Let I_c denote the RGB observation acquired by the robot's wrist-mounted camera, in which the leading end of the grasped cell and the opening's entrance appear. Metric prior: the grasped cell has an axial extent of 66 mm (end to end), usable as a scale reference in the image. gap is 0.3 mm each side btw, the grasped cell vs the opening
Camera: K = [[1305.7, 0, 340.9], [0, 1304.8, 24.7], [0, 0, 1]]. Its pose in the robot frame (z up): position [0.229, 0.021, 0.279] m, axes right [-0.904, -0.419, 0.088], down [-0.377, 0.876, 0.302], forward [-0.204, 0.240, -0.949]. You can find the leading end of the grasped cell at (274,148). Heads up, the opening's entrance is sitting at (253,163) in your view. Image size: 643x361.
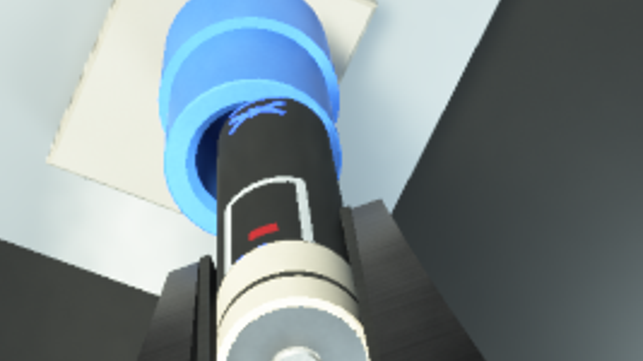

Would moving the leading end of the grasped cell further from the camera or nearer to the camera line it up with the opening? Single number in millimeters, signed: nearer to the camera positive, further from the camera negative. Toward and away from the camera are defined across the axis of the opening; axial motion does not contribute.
-2
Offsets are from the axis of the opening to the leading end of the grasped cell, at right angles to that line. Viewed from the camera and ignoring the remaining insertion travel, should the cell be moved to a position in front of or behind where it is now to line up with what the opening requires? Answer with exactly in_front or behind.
behind
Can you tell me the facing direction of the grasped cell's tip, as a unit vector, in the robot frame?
[0.00, 0.00, -1.00]
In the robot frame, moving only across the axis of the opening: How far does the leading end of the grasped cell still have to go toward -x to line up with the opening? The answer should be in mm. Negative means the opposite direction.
-2
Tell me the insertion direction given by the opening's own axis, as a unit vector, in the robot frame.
[0.00, 0.00, -1.00]
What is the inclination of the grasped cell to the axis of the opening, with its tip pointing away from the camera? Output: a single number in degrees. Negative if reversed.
0
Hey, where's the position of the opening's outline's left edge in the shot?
(195,168)
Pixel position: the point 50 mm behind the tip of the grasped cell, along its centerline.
(289,303)
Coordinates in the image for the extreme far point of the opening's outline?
(257,215)
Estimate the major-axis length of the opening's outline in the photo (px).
116 px
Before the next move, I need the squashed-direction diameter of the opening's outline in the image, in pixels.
105 px
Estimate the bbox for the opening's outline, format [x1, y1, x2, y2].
[195, 109, 310, 215]
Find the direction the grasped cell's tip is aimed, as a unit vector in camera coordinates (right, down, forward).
[-0.09, -0.30, 0.95]
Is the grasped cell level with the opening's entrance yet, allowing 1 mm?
yes
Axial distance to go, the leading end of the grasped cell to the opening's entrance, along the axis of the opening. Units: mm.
0 mm
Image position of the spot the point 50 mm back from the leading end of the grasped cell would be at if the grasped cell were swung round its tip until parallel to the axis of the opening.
(289,303)
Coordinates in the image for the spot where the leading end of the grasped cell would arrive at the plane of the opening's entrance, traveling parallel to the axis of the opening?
(273,147)
